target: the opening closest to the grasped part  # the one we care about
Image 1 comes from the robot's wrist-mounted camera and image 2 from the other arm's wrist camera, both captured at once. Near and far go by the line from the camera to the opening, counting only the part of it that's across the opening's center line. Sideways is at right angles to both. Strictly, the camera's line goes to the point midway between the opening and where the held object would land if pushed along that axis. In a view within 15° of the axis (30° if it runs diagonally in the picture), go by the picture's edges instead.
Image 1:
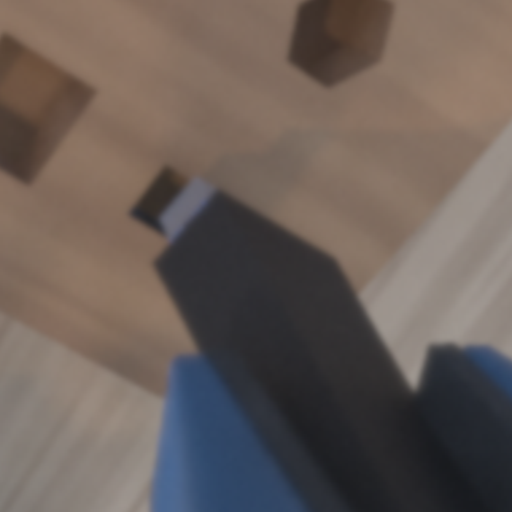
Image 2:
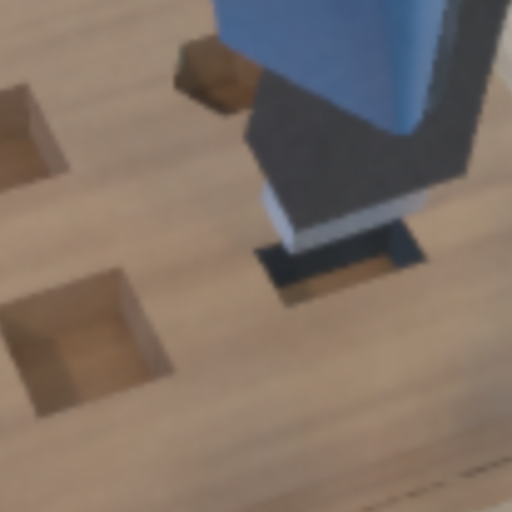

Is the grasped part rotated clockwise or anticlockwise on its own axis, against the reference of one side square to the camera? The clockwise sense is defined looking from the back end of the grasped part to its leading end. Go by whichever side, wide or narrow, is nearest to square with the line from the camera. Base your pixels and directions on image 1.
Anticlockwise
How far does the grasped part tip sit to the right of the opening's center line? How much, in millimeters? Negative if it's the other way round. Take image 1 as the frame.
1.6
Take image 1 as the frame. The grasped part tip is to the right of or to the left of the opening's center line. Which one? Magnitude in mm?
Right, 1.6 mm
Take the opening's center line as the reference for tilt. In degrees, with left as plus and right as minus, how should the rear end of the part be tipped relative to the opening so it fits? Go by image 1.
-7.3°
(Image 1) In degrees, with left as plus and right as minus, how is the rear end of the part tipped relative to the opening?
+7.3°
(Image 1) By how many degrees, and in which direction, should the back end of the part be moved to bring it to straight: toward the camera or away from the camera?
1.7°, toward the camera
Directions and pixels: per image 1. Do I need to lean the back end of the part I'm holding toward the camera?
Yes.
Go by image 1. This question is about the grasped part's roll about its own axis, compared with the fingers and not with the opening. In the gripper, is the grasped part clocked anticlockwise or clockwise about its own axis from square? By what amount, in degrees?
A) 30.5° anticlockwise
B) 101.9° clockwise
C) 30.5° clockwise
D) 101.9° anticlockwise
C
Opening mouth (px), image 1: [193, 218]
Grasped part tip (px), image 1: [222, 222]
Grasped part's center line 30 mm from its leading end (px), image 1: [348, 450]
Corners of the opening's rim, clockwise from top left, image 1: [165, 163], [260, 222], [221, 270], [126, 214]
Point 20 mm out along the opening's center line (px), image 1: [286, 324]
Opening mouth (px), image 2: [340, 255]
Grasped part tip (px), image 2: [341, 207]
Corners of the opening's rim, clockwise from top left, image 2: [252, 250], [394, 204], [429, 260], [285, 308]
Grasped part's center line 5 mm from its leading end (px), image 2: [351, 167]
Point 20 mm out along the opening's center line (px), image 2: [367, 56]
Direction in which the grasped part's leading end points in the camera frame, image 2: [-0.02, 0.53, 0.85]
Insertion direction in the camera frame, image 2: [0.02, 0.63, 0.78]
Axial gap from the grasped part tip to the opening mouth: 3.3 mm
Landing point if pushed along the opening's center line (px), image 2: [337, 237]
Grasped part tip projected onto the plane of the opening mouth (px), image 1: [208, 207]
